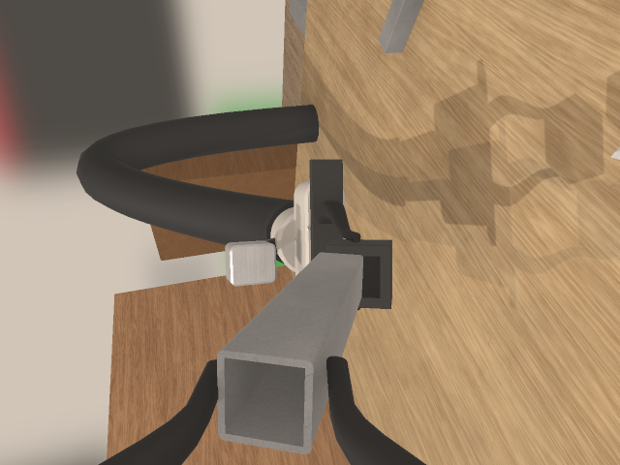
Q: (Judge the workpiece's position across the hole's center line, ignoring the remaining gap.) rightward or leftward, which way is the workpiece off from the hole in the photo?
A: leftward

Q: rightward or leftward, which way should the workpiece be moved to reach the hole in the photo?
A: rightward

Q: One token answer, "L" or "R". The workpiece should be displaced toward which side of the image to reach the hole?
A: R

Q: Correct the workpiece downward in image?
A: Yes

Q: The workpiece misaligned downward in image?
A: No

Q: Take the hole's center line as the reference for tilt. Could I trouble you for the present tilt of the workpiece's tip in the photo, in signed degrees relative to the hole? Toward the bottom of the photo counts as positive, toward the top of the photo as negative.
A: -3°

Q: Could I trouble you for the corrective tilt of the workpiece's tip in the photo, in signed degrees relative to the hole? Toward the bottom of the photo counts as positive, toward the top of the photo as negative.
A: +3°

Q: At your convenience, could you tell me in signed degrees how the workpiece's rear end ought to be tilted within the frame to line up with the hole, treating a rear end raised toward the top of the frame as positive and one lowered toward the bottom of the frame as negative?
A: +3°

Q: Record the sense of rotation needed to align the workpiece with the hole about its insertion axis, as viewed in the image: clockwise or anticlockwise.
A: anticlockwise

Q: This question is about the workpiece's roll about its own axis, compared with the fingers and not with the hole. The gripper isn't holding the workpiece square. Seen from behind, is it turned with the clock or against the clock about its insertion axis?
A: It's turned with the clock.

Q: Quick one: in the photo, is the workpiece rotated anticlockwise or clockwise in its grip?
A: It's rotated clockwise in its grip.

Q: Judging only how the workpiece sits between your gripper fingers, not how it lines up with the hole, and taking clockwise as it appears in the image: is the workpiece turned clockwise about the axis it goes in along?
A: Yes
